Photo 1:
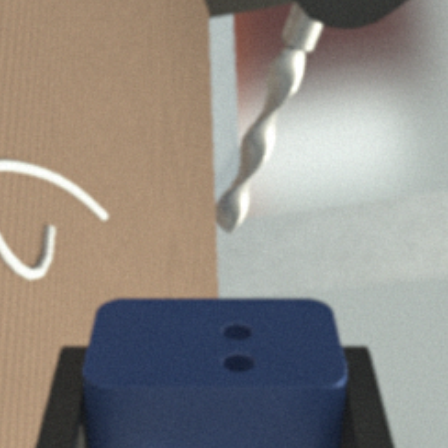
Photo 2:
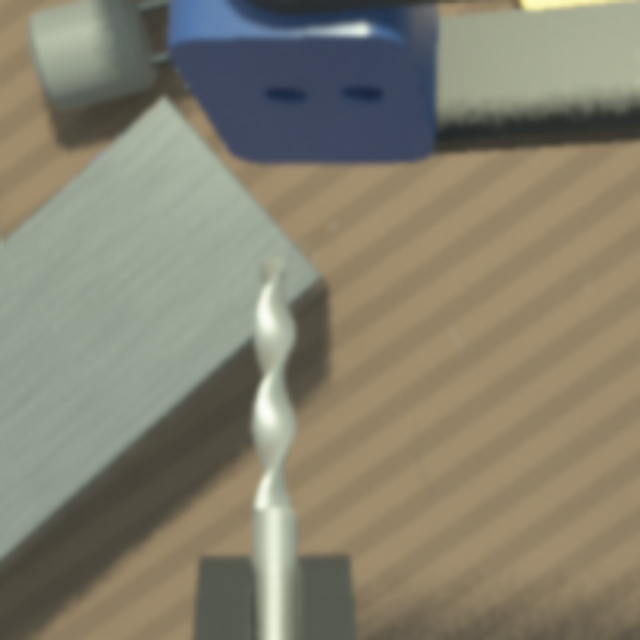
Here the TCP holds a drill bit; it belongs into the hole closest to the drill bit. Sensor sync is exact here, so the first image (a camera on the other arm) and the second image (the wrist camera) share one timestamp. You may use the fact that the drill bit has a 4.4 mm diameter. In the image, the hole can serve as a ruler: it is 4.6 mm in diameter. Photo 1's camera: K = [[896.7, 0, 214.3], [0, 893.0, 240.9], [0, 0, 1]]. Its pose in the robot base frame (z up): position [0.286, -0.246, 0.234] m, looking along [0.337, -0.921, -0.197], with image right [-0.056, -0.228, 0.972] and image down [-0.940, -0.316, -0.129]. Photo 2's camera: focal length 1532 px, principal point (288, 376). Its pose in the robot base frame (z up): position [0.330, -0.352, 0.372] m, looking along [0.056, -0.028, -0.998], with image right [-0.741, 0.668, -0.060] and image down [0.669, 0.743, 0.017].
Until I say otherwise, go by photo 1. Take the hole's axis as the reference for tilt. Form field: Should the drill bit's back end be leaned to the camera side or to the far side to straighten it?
The back end should be leaned 6° to the far side.
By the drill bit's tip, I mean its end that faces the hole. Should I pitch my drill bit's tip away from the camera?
No.
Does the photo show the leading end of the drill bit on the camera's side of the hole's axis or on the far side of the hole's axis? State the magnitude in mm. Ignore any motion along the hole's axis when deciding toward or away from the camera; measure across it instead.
far side, 0.6 mm
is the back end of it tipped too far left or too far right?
right
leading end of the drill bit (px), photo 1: (224, 224)
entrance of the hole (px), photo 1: (237, 330)
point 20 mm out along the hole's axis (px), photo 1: (238, 214)
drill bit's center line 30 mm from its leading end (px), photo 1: (298, 38)
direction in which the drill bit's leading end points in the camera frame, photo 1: [-0.31, 0.79, 0.52]
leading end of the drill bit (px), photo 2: (274, 264)
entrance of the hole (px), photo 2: (285, 96)
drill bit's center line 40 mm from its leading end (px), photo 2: (274, 620)
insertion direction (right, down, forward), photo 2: [0.05, -0.98, 0.18]
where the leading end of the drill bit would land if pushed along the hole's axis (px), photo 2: (283, 103)
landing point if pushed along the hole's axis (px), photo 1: (223, 328)
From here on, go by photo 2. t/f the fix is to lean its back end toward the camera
false
